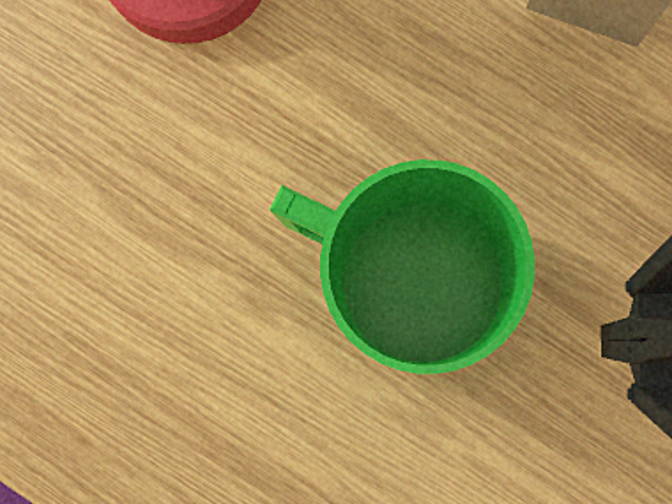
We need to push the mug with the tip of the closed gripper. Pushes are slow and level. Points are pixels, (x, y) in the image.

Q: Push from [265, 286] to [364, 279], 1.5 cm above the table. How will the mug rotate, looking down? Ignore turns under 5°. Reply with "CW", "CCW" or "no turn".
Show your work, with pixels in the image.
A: In the image, it goes mostly right.
The center of mass is at [413, 271].
The push's line passes through the center of mass.
Pushing right, through the center of mass, slides it with almost no turn.
Answer: no turn
